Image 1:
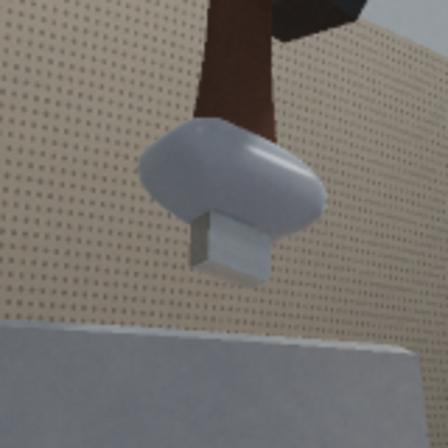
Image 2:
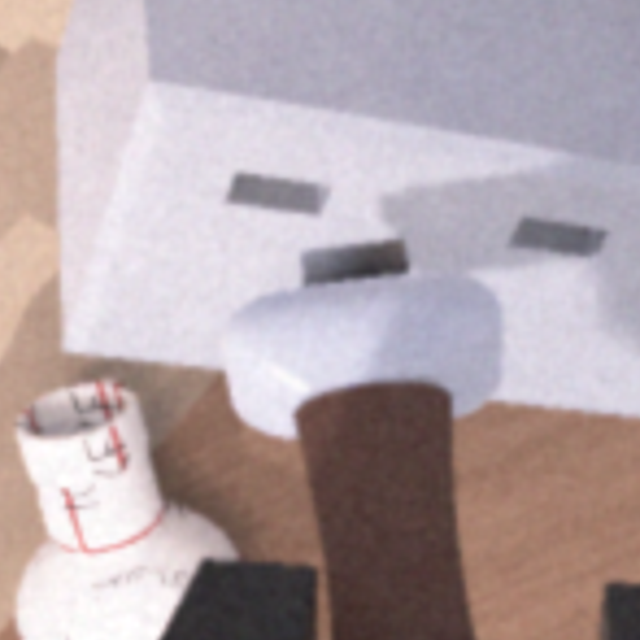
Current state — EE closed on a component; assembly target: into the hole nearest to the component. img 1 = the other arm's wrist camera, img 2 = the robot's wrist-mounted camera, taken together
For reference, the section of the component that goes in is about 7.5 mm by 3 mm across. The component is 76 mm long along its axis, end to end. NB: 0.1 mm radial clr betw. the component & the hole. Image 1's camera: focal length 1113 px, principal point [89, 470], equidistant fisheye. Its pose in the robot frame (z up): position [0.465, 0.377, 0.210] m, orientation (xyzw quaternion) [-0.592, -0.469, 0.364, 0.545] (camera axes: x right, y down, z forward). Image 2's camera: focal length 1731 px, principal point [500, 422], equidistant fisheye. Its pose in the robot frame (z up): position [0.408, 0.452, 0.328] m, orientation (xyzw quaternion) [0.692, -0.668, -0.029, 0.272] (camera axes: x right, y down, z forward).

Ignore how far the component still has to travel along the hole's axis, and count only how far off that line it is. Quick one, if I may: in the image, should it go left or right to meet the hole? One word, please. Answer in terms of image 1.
right
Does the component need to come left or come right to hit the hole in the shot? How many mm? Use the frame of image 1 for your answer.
Right, 3.1 mm
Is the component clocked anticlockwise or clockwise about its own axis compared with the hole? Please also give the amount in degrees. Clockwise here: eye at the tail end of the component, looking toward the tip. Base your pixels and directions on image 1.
23 degrees anticlockwise
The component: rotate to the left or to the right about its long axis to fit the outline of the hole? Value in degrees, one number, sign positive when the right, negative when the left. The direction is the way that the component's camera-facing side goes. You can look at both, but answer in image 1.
-23
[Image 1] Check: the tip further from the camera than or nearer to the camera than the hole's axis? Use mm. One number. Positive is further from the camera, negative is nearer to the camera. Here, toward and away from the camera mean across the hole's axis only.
-3.3
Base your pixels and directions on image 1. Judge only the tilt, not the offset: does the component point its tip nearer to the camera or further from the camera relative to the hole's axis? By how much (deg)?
3 degrees further
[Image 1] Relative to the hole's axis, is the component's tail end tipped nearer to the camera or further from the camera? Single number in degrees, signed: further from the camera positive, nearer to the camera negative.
-3
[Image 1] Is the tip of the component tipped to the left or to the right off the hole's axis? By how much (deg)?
6 degrees left
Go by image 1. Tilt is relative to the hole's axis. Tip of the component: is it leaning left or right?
Left.
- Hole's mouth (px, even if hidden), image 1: [268, 364]
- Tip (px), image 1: [229, 274]
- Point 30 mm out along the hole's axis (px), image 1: [246, 107]
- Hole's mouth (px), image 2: [279, 196]
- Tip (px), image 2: [353, 259]
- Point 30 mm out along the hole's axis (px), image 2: [331, 519]
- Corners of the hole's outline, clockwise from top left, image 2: [237, 173], [334, 188], [321, 218], [224, 204]
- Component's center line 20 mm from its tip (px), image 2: [379, 461]
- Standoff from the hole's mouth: 8.1 mm
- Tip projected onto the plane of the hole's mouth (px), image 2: [339, 182]
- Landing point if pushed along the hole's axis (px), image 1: [233, 352]
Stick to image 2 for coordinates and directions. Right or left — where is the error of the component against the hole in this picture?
Right
